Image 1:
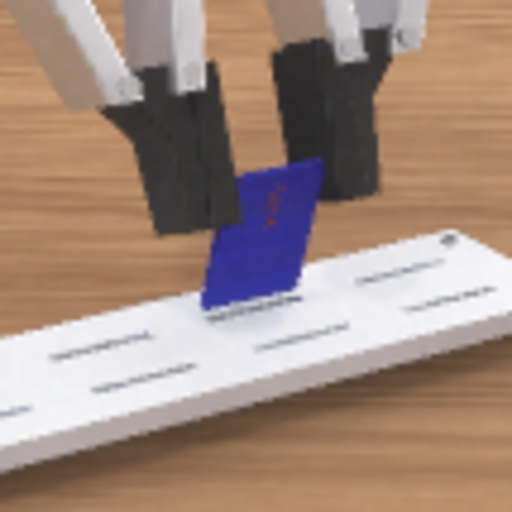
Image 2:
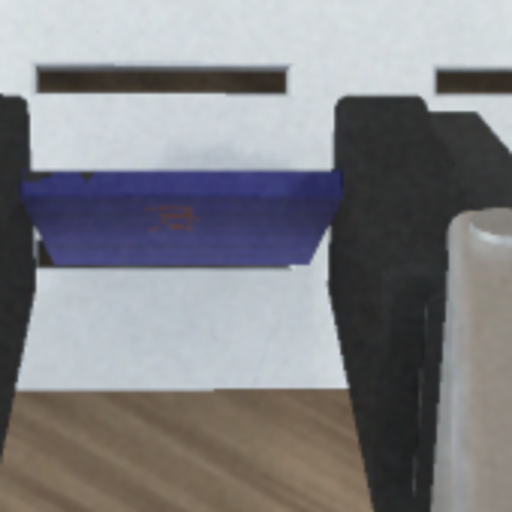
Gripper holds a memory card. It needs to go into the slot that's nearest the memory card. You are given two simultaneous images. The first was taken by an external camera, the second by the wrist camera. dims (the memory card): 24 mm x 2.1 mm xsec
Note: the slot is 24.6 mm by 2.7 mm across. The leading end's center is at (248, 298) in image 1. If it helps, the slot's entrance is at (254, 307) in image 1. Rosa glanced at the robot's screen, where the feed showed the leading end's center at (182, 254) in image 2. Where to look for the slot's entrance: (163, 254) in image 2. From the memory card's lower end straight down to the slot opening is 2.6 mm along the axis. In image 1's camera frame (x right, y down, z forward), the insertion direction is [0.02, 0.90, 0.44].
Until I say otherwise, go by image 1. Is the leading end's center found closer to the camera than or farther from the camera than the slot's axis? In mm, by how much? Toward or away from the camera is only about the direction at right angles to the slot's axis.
1.1 mm closer
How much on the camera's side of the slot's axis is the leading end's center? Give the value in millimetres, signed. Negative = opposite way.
1.1
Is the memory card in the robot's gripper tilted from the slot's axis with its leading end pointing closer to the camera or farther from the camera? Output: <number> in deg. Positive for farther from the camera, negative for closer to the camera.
8
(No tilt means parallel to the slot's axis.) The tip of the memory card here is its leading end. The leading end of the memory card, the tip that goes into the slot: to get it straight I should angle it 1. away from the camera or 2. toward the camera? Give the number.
2
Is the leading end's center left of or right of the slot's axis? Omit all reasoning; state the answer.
left
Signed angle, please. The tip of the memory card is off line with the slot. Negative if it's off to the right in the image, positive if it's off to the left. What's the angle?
7°
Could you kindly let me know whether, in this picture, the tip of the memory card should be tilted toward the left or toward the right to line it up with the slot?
The tip should be tilted toward the right.
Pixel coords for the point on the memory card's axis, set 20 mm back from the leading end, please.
(265, 218)
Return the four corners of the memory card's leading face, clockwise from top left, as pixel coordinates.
(199, 306), (291, 285), (297, 290), (204, 311)
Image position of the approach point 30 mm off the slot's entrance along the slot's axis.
(262, 177)
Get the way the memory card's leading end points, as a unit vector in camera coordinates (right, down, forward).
[-0.09, 0.81, 0.58]
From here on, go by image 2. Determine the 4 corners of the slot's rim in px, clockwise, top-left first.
(35, 239), (290, 240), (290, 267), (35, 268)
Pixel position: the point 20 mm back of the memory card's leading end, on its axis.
(182, 213)
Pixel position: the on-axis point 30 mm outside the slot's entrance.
(165, 264)
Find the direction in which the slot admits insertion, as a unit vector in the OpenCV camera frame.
[-0.05, -0.01, 1.00]
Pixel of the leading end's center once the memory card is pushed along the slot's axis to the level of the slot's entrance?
(181, 253)
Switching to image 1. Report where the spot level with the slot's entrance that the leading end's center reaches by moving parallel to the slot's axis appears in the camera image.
(248, 309)
